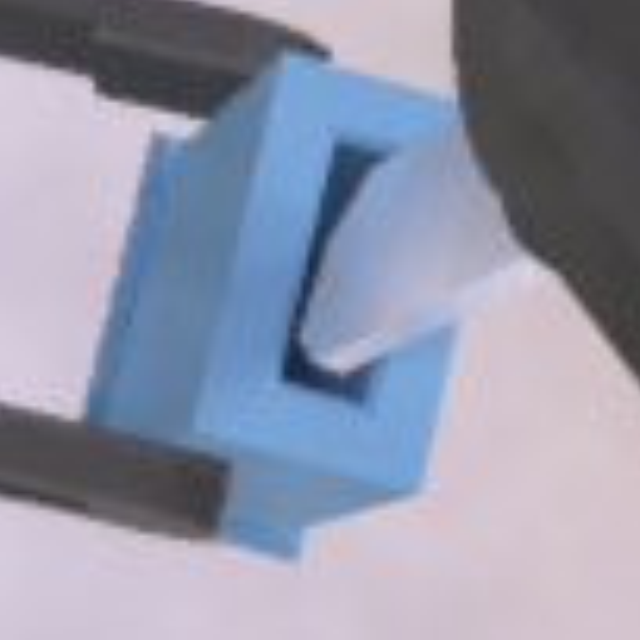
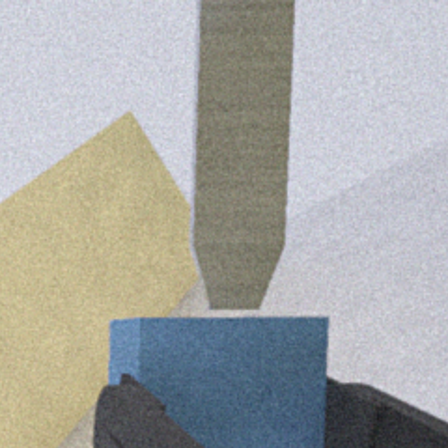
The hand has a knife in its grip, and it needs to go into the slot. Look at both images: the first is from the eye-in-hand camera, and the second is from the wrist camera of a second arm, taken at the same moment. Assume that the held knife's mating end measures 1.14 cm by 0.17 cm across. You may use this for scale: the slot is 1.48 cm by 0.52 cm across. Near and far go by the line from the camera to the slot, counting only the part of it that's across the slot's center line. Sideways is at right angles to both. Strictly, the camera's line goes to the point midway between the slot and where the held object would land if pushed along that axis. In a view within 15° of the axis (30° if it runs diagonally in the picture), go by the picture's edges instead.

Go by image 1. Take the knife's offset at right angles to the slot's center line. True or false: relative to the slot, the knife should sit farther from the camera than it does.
True

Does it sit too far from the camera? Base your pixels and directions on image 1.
No.

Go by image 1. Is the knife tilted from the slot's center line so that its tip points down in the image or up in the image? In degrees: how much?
0 degrees

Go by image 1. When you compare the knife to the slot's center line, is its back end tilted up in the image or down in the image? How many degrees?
0 degrees

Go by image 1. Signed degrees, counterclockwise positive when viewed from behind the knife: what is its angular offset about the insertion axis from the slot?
-4

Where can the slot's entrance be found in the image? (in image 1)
(351, 269)

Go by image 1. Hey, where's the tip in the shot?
(321, 291)

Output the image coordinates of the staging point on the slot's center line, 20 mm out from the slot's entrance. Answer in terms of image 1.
(451, 211)

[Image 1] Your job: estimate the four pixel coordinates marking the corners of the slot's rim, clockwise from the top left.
(337, 137), (422, 161), (366, 404), (279, 379)

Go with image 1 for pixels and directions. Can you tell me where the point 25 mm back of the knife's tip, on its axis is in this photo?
(445, 219)

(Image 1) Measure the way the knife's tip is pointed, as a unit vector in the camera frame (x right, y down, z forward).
[-0.05, 0.21, 0.98]

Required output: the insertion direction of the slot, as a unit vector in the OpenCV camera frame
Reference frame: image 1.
[-0.05, 0.21, 0.98]

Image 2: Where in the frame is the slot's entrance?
(213, 318)

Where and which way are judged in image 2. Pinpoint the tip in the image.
(234, 310)

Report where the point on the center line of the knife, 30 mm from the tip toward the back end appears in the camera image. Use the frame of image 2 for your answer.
(243, 62)

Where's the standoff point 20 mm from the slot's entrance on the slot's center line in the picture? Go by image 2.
(219, 157)

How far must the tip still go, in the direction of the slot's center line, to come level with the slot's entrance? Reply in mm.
1.0 mm

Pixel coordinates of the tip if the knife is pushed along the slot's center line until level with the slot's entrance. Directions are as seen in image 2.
(234, 317)

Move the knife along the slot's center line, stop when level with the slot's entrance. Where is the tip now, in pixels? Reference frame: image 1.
(316, 294)

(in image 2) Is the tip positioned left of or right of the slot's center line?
right

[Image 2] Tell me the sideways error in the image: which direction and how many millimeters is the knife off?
Right, 2.4 mm
